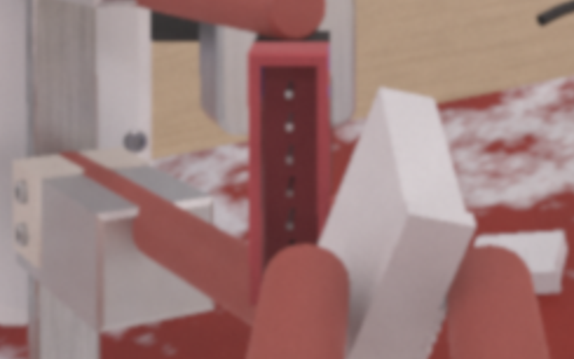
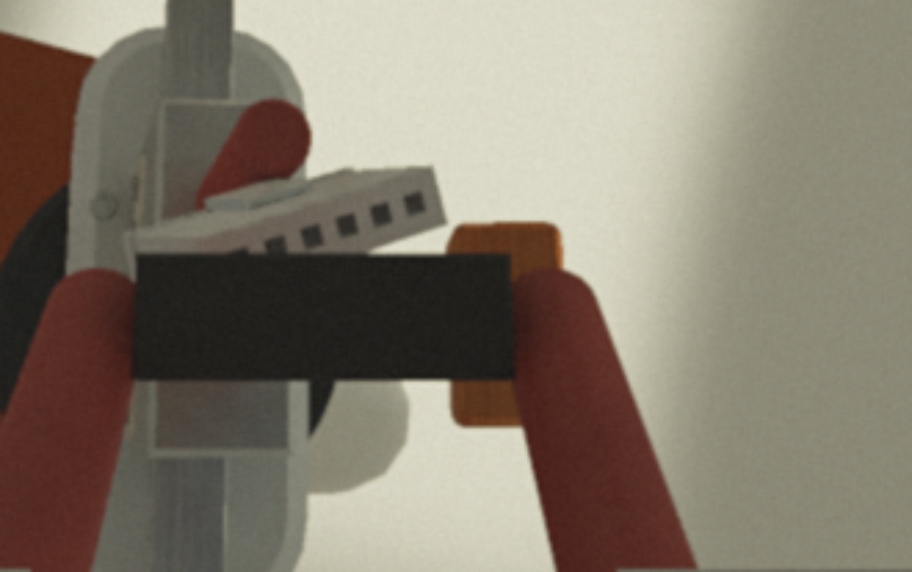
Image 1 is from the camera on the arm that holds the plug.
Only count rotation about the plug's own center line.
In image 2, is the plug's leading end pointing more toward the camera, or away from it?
Toward
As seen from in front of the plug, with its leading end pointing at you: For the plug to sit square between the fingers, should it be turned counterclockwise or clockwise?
Clockwise
